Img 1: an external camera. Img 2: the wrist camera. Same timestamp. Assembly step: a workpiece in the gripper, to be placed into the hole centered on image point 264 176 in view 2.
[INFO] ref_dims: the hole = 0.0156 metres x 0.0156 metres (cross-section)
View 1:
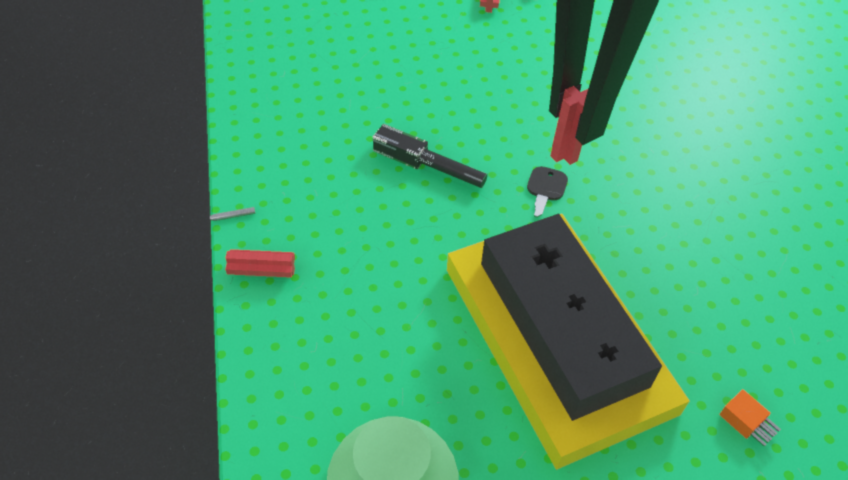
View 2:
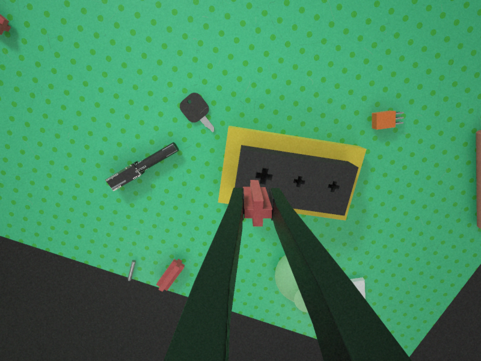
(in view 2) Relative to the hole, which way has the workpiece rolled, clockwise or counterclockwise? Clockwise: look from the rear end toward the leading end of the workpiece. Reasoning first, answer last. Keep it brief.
Across its leading end, its midline runs from (242, 190) to (265, 190)
Matched to the hole, that would run from (243, 189) to (264, 192)
So it's rolled about 8° counterclockwise
Answer: Counterclockwise

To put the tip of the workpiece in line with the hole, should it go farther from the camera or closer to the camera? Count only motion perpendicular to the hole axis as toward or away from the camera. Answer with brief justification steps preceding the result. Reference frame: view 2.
View 2: leading end at (254, 190), hole at (264, 176)
View 1: leading end at (564, 154), hole at (546, 256)
Let g be the gap along the axis, d the offset away from view 2's camera, and s the offset to the right in view 2
s ≈ -10.6 mm
In view 2 it looks 7.1 mm out along the axis: 0.29 g + 0.95 d + 0.07 s = 7.1
In view 1 it looks 54.5 mm out along the axis: 0.59 g - 0.71 d - 0.37 s = 54.5
Solving: g = 70.0 mm, d = -13.1 mm
Answer: Farther

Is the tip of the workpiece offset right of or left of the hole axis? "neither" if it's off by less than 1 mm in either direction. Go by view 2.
Left
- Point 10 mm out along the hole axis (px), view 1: (549, 246)
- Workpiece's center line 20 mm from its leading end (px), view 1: (571, 127)
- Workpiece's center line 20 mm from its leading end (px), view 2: (255, 200)
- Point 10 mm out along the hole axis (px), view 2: (265, 179)
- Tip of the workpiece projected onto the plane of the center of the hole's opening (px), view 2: (250, 166)
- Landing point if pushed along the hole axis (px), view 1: (546, 233)

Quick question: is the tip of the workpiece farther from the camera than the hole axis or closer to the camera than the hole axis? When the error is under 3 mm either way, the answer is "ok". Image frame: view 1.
Farther

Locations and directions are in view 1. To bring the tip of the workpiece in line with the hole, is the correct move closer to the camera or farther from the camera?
Closer
